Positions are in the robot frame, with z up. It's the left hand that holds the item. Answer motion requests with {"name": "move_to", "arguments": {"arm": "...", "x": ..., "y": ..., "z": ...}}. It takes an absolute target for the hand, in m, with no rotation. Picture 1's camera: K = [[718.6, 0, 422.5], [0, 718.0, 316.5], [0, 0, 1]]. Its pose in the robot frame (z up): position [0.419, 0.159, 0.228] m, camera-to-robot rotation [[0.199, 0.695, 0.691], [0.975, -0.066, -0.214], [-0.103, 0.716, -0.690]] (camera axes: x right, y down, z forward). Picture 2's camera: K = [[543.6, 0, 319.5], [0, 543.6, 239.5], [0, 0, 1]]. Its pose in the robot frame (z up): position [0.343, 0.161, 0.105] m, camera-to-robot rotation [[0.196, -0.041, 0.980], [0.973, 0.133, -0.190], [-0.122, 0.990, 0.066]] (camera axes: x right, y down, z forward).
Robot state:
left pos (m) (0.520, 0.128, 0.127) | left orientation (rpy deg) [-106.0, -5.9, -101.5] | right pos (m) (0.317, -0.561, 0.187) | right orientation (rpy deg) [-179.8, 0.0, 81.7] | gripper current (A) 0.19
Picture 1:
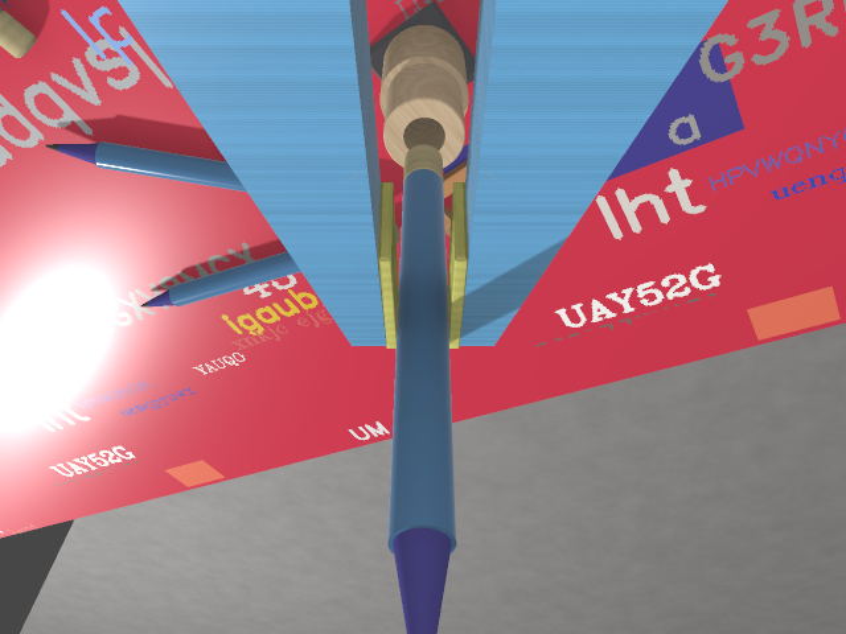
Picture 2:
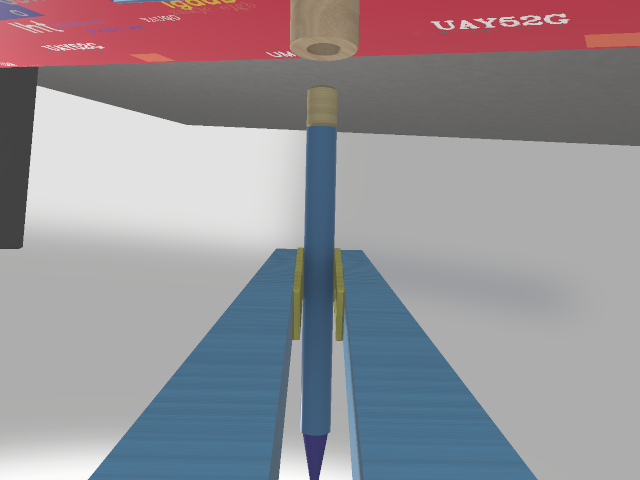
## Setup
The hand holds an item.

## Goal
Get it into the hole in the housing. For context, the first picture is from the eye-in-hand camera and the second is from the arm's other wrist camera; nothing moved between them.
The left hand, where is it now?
(0.520, 0.128, 0.127)
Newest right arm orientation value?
[-179.8, 0.0, 81.7]
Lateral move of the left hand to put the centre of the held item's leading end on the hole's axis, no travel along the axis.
{"name": "move_to", "arguments": {"arm": "left", "x": 0.520, "y": 0.128, "z": 0.127}}
